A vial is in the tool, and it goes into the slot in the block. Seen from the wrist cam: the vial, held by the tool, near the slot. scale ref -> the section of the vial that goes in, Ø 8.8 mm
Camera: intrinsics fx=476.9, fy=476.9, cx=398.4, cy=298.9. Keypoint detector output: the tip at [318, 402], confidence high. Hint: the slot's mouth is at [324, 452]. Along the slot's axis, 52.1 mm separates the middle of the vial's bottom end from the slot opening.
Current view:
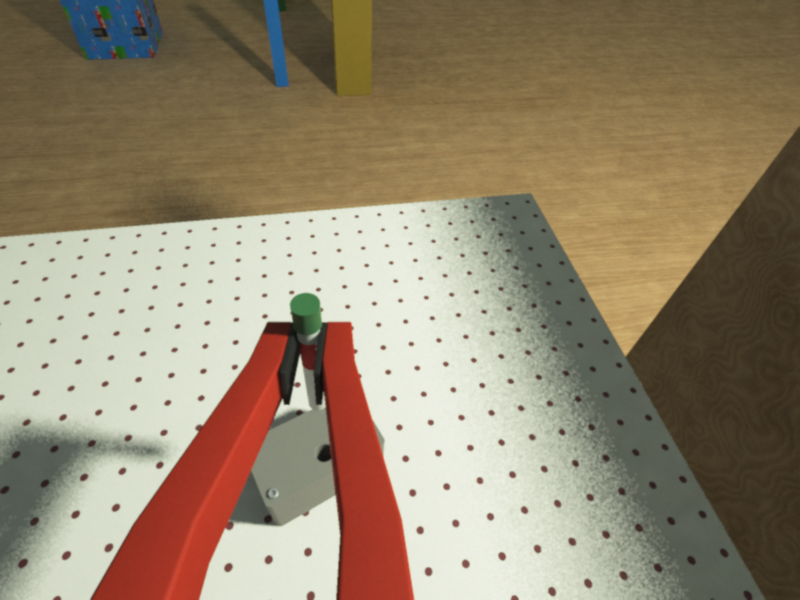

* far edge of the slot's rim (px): [322, 444]
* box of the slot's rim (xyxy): [315, 444, 333, 461]
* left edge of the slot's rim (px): [315, 454]
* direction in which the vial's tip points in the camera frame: [-0.06, 0.65, 0.76]
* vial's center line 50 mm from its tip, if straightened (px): [307, 341]
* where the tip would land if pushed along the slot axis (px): [325, 447]
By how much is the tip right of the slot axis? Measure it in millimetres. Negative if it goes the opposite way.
+1.3
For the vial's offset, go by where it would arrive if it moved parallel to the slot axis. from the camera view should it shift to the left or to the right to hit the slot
to the left
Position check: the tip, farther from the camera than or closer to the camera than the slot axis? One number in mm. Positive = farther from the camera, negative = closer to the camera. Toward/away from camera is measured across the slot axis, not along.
+2.6
